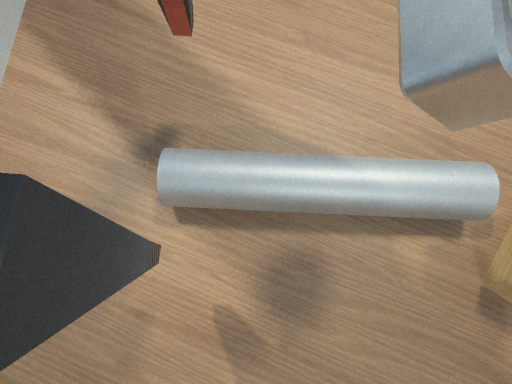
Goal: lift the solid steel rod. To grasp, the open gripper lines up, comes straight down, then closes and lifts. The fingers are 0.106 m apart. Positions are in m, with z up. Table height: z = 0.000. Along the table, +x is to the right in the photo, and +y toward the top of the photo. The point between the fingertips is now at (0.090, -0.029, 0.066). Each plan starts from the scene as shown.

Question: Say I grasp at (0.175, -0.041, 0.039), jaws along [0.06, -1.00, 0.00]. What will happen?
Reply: The fingers miss it, and close on air.

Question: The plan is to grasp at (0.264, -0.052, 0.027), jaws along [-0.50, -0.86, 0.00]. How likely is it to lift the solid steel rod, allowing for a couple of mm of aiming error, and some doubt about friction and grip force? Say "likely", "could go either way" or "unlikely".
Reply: unlikely

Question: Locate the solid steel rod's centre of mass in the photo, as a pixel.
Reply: (321, 184)

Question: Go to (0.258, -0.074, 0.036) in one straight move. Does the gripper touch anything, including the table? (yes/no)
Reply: no
